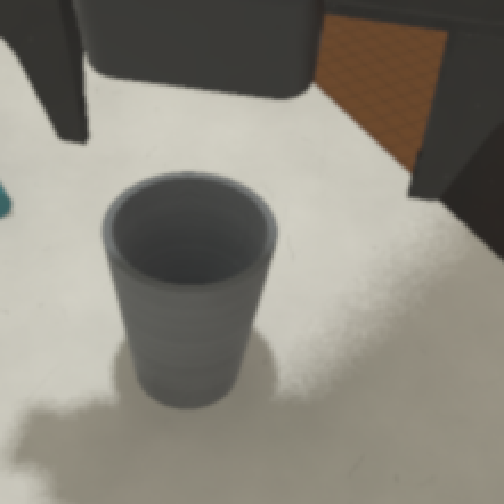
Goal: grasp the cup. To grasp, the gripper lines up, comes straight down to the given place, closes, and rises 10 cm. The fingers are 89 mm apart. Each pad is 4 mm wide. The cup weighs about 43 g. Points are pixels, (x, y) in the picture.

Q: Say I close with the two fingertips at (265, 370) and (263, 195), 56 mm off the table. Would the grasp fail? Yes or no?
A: Yes
